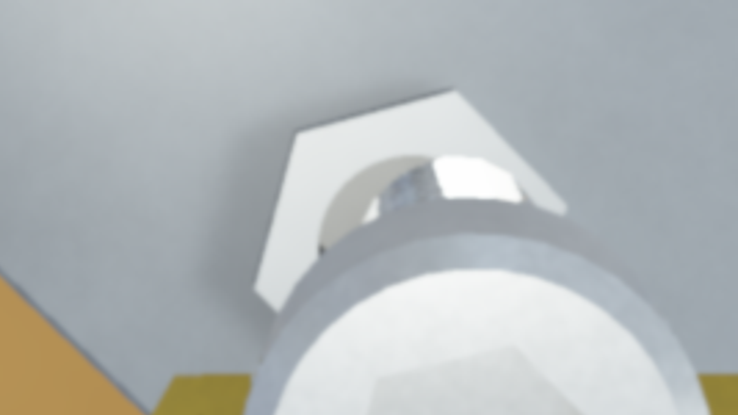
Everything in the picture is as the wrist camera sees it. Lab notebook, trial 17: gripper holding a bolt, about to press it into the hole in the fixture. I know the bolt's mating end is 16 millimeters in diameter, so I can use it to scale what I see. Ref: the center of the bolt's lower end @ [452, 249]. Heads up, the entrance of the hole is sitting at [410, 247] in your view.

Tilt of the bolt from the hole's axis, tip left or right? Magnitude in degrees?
Right, 6 degrees

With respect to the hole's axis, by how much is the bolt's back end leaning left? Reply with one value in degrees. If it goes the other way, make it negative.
+6

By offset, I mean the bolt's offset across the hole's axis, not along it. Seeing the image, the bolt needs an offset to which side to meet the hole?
The left

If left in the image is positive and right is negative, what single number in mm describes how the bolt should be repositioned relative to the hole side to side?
+1.6 mm

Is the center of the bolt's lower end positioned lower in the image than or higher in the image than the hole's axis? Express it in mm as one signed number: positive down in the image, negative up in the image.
-3.0

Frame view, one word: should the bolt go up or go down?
down
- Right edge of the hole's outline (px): [502, 247]
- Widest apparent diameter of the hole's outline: 186 px
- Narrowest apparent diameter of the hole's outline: 180 px
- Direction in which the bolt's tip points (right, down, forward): [0.10, -0.22, 0.97]
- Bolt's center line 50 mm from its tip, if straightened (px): [551, 387]
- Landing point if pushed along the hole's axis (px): [428, 215]
